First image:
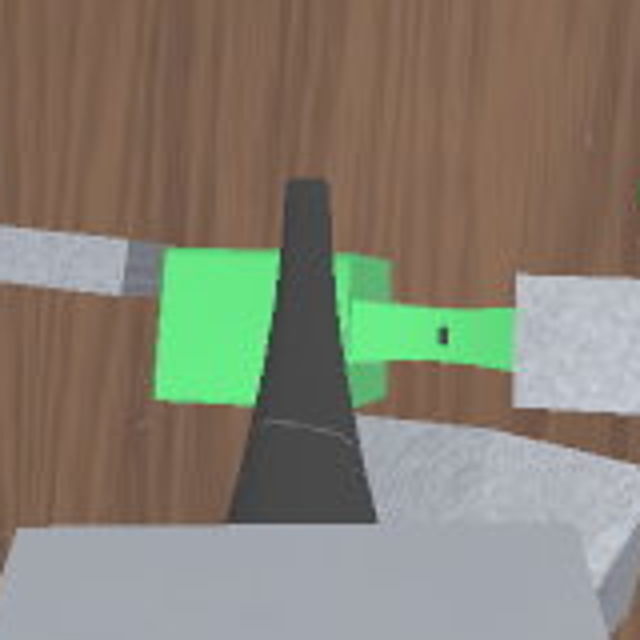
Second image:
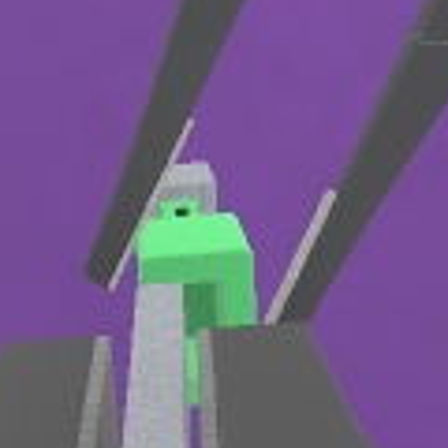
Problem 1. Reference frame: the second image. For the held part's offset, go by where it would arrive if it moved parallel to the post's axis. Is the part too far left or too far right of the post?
right

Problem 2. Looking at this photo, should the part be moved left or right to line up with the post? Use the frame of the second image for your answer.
It should be moved left.

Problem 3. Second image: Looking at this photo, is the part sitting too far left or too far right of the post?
It's sitting too far right.

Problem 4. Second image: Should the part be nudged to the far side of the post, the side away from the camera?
No

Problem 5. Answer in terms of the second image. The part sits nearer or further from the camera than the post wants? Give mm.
Further, 2.0 mm.

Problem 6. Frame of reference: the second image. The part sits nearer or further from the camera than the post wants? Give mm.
Further, 2.0 mm.

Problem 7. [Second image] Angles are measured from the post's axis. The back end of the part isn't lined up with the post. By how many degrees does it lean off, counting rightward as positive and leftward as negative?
-4°
